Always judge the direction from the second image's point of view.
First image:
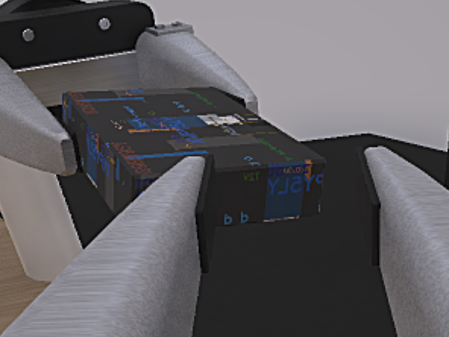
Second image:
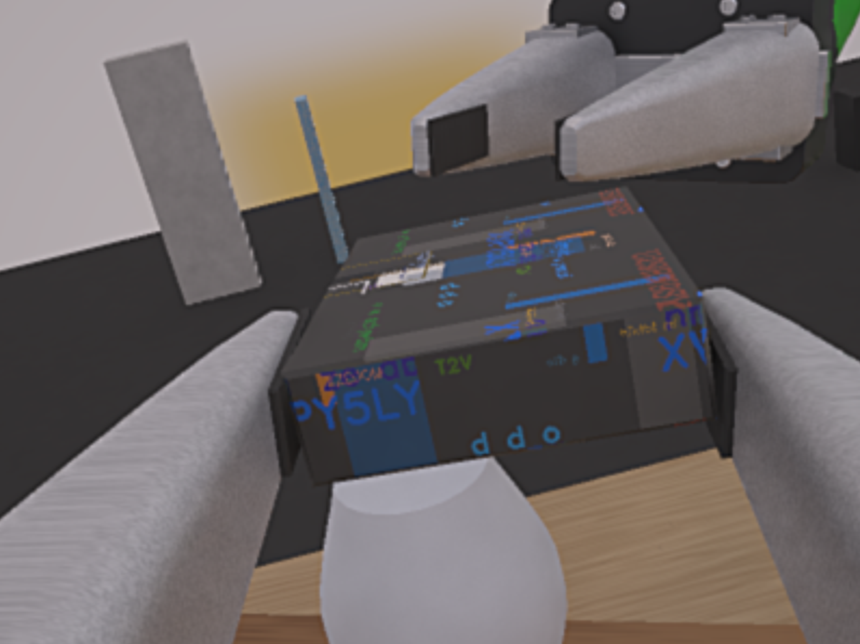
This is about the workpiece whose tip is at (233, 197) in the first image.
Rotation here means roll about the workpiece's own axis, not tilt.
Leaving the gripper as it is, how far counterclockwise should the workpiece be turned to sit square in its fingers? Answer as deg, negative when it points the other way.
-8
